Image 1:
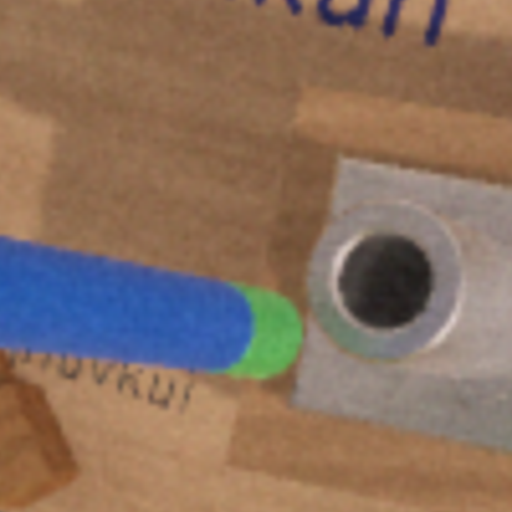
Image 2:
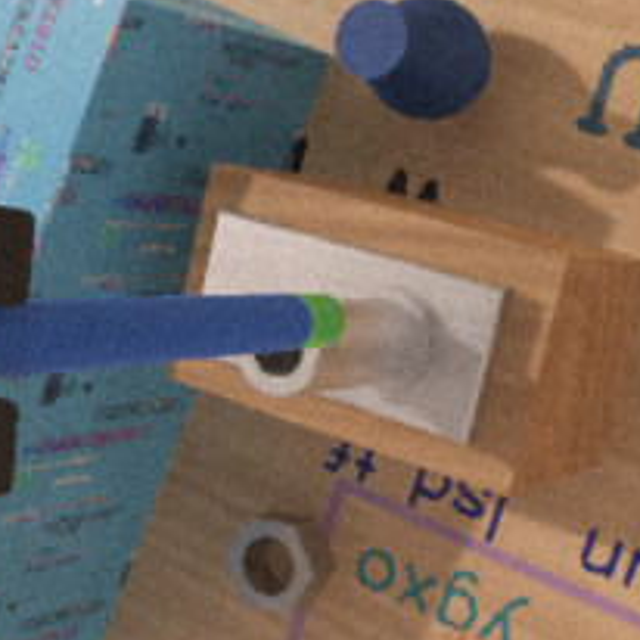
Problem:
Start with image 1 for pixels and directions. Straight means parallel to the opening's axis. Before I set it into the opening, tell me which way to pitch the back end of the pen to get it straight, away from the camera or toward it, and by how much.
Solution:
Toward the camera by 4°

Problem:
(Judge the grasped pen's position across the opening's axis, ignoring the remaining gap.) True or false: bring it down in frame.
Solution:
False

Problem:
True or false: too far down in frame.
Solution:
True

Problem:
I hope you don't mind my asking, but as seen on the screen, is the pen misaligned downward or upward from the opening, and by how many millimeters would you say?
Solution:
Downward, 6.7 mm

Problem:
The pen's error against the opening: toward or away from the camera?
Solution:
Away

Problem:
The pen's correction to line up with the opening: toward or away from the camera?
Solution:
Toward

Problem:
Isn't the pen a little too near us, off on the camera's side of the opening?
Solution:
No
